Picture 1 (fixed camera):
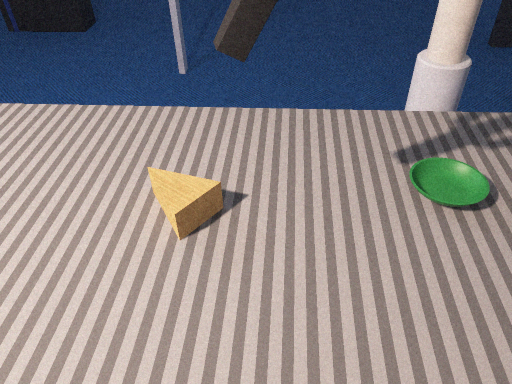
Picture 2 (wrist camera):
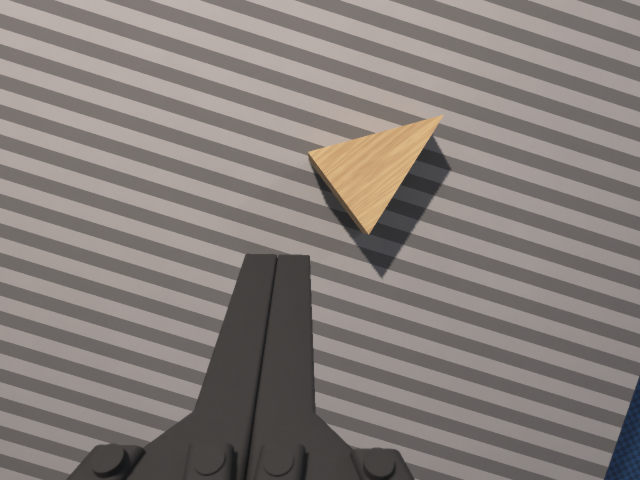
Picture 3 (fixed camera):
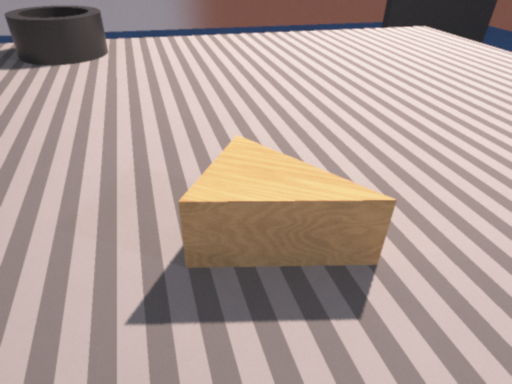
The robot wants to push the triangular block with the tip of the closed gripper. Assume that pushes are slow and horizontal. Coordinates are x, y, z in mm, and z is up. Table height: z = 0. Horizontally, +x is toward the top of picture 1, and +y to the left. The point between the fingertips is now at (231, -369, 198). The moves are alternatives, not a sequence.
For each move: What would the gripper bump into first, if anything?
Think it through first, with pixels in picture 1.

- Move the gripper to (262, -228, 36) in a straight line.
Path of the gripper's tip: (228, 52) to (107, 191)
Height above the table: 198 mm to 36 mm
Nothing is in the way.
Answer: Nothing

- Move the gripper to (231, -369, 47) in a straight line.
Path of the gripper's tip: (228, 52) to (238, 200)
Height above the table: 198 mm to 47 mm
Nothing is in the way.
Answer: Nothing

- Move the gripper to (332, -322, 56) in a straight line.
Path of the gripper's tip: (228, 52) to (199, 137)
Height above the table: 198 mm to 56 mm
Nothing is in the way.
Answer: Nothing
